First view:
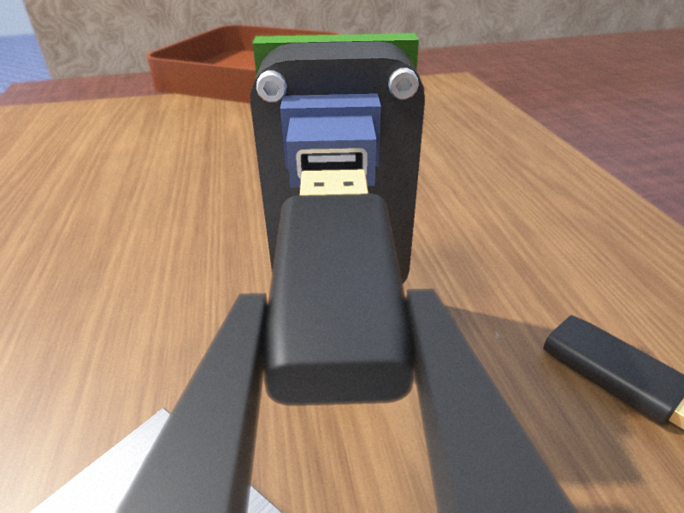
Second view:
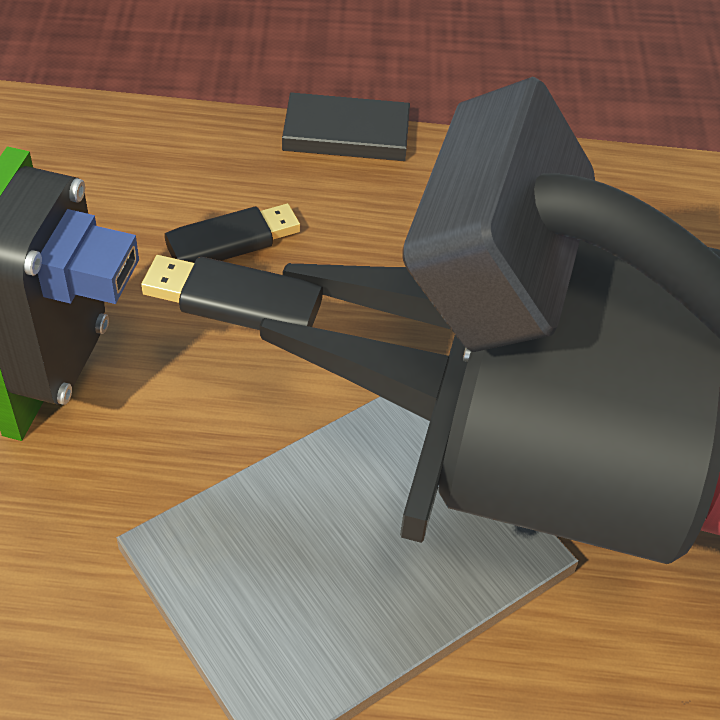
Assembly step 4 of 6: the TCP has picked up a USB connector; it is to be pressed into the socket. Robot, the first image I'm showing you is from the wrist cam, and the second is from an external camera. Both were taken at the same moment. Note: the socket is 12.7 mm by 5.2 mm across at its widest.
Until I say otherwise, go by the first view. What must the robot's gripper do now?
It's lined up and straight, so push it straight in.

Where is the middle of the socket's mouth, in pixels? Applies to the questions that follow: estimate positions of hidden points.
[332, 164]

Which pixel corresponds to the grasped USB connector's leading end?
[333, 180]

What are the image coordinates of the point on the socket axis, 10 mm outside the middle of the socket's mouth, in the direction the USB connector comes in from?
[332, 188]

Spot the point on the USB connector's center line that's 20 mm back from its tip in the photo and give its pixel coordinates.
[335, 239]

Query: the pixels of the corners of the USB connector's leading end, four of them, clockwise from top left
[301, 170], [364, 169], [364, 190], [303, 191]

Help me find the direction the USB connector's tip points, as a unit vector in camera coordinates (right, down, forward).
[-0.03, -0.60, 0.80]

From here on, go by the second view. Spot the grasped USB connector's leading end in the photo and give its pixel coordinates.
[149, 274]

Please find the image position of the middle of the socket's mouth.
[125, 269]

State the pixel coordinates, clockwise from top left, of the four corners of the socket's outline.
[133, 247], [135, 260], [118, 291], [116, 279]

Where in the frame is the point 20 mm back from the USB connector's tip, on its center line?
[216, 289]

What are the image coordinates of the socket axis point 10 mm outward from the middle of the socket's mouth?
[159, 277]

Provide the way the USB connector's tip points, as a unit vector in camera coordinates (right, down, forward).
[-0.97, -0.23, 0.13]

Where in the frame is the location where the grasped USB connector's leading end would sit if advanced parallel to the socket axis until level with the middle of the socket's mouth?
[126, 268]

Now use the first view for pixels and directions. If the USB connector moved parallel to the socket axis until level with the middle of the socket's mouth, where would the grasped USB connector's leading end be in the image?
[333, 164]
